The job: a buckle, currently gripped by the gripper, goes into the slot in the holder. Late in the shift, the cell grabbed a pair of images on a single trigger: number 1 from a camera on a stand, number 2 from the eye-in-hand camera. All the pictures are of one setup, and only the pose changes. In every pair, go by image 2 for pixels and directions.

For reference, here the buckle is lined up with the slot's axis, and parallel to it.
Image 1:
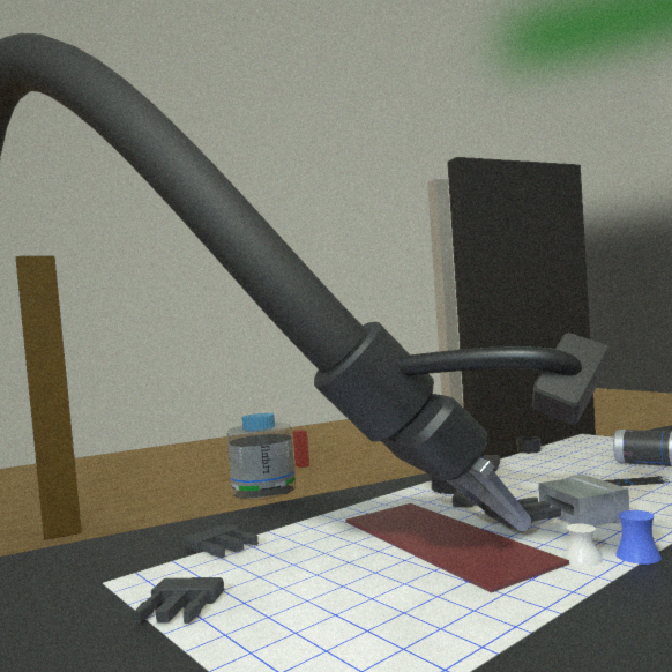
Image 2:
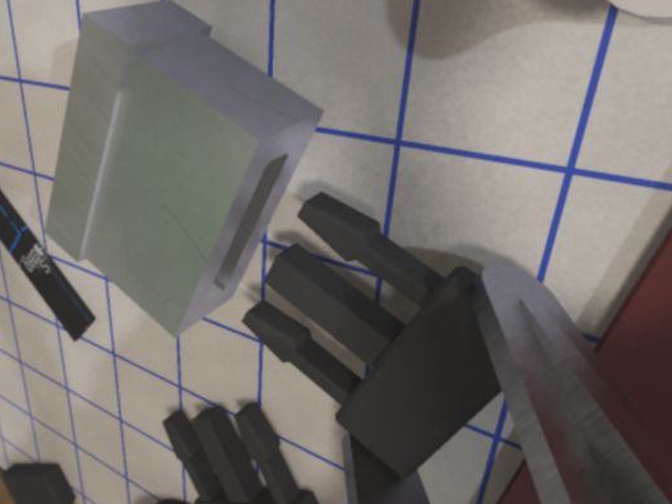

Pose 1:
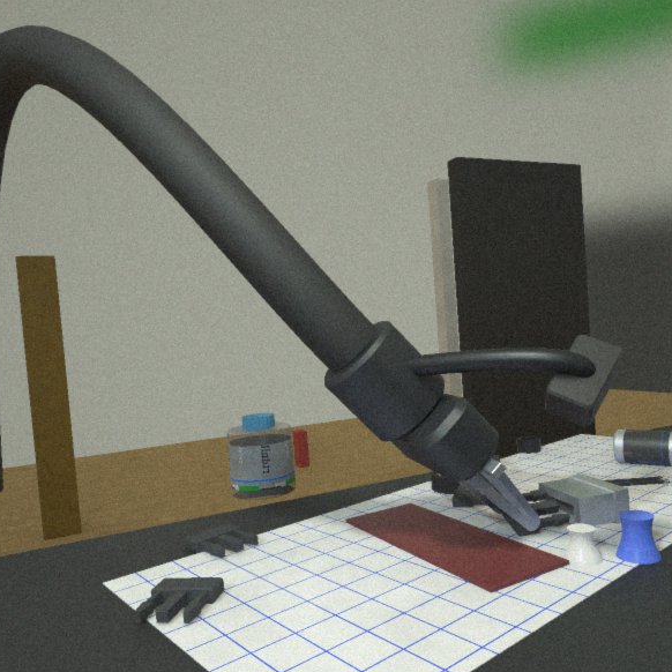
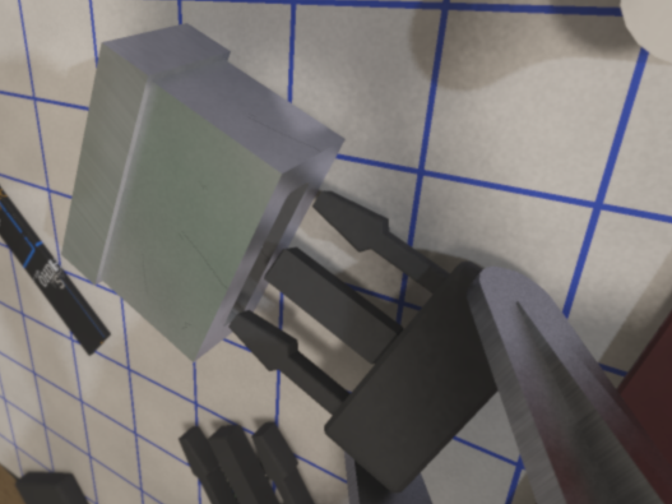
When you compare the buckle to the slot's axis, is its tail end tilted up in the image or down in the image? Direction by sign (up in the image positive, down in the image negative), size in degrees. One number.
0
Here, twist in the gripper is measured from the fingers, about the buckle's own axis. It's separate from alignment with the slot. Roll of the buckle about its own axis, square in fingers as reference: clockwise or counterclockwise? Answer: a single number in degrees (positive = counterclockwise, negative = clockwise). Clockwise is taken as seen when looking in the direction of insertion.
-23
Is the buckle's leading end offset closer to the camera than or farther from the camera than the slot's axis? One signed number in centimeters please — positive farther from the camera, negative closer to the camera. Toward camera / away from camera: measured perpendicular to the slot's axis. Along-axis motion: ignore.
-0.1
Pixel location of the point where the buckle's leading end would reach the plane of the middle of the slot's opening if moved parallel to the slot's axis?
[267, 252]

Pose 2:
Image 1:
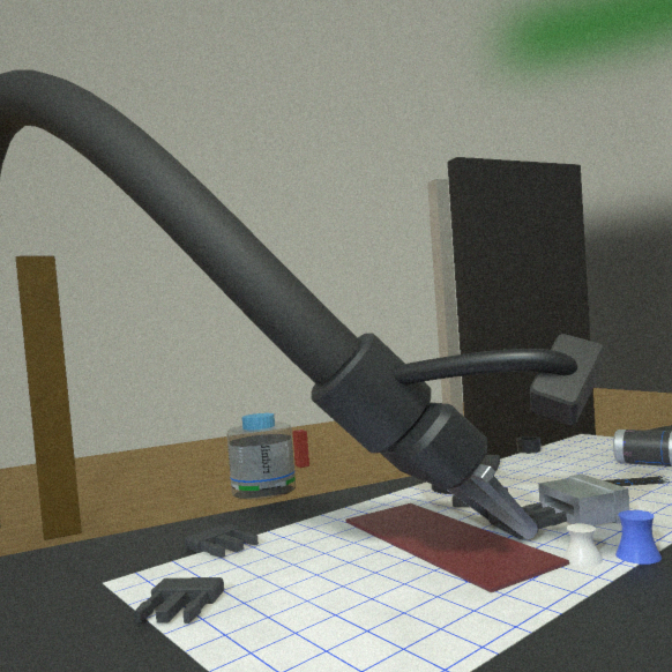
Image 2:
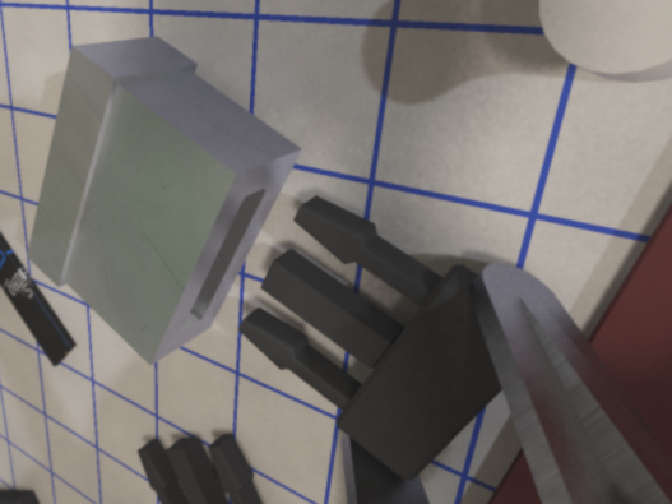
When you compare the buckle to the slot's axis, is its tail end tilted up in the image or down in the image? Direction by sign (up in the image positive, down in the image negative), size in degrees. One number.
3
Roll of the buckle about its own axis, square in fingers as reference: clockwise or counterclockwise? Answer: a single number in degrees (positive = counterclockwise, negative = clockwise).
-2
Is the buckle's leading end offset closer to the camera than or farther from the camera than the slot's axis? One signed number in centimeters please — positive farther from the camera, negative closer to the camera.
-0.2
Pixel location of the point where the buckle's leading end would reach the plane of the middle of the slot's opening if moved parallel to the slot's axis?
[239, 238]

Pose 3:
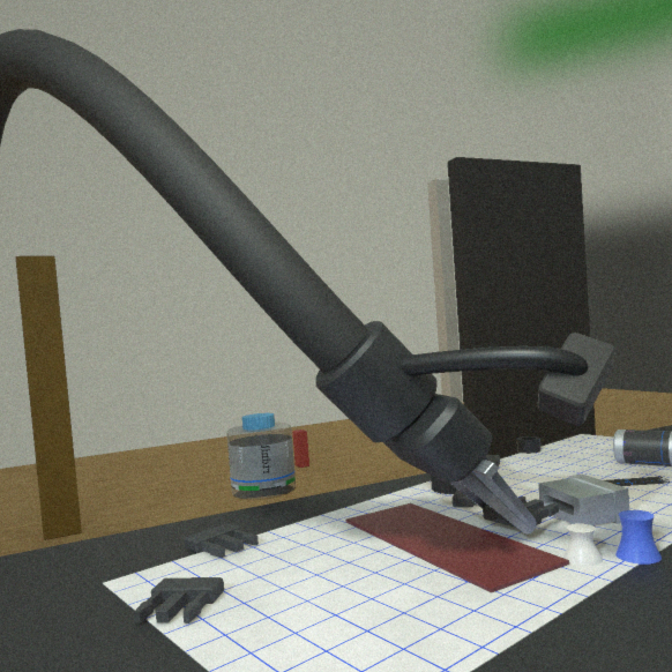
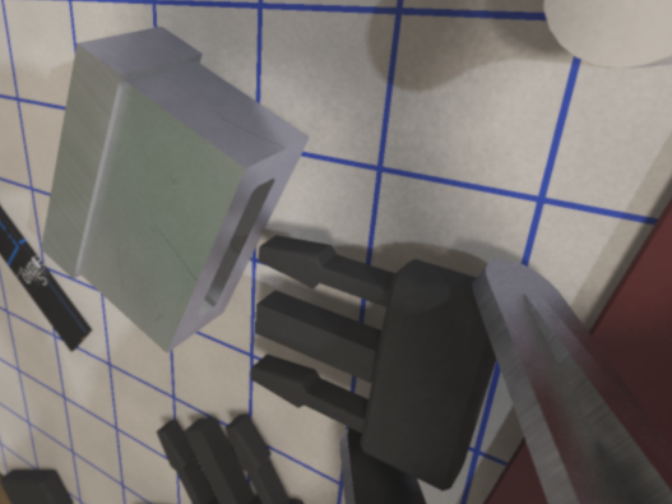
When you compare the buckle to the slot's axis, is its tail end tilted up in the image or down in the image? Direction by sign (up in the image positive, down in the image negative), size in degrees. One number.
16
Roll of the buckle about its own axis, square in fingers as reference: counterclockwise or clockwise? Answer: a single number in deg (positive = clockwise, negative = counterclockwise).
0
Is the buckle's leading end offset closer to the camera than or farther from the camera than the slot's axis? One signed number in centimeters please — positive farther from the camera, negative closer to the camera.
0.4
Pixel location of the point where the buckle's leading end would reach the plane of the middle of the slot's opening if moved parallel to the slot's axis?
[221, 276]
